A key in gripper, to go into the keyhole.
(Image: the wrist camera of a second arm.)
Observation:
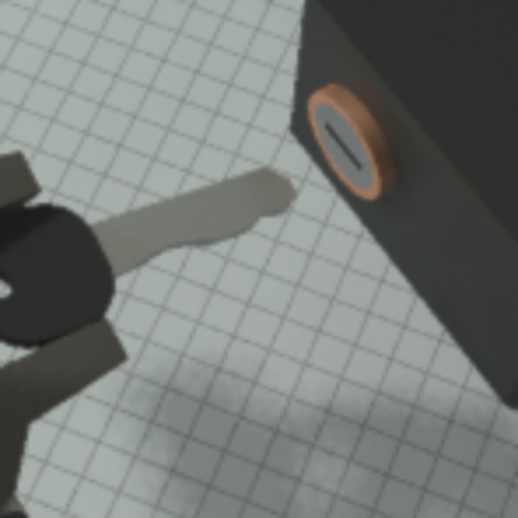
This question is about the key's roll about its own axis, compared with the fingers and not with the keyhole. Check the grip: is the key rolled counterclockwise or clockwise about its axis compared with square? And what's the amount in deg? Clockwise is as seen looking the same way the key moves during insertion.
Hard to tell from this view: probably between 2.0° clockwise and 26.0° counterclockwise. I'd look again from closer, or from another side.
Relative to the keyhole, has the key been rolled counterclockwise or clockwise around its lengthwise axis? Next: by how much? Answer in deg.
Can't tell exactly from this view: probably between 26.0° clockwise and 2.0° counterclockwise. I'd look again from closer, or from another side.
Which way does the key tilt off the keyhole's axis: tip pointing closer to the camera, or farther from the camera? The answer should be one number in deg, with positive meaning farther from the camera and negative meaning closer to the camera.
8.2
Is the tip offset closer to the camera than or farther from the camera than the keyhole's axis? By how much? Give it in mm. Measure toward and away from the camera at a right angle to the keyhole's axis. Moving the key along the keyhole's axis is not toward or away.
farther, 2 mm
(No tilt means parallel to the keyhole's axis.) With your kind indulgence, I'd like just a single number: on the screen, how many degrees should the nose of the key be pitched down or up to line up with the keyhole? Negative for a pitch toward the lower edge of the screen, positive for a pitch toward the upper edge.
+10.4°
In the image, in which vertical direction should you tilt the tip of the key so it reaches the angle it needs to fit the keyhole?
Up
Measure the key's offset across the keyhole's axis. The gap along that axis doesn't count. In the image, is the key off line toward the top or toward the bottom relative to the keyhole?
Toward the bottom
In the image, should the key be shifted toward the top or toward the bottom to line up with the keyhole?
Toward the top
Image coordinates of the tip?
[291, 188]
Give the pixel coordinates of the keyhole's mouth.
[343, 146]
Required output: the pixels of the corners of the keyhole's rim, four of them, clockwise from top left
[326, 121], [362, 165], [360, 172], [325, 128]
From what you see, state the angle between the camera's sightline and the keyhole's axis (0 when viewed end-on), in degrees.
69.7°
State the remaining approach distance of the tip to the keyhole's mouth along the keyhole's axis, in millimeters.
10 mm
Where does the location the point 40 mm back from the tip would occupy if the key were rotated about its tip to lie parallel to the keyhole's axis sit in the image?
[66, 320]
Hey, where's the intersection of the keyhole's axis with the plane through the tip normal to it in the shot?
[289, 178]
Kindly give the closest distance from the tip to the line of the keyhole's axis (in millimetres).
2 mm
